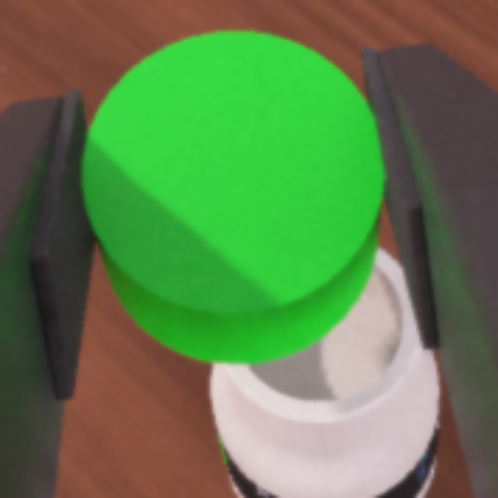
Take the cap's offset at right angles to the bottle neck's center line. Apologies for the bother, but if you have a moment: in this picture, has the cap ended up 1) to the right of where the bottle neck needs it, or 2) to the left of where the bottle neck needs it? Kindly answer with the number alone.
2

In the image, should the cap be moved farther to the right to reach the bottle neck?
Yes

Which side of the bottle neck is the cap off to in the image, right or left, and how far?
Left, 7.7 mm

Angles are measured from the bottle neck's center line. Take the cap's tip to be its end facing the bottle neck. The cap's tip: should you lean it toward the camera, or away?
toward

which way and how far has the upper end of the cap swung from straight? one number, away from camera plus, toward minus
-8°

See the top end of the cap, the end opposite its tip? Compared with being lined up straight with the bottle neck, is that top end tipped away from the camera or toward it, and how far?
Toward the camera, 8 degrees.
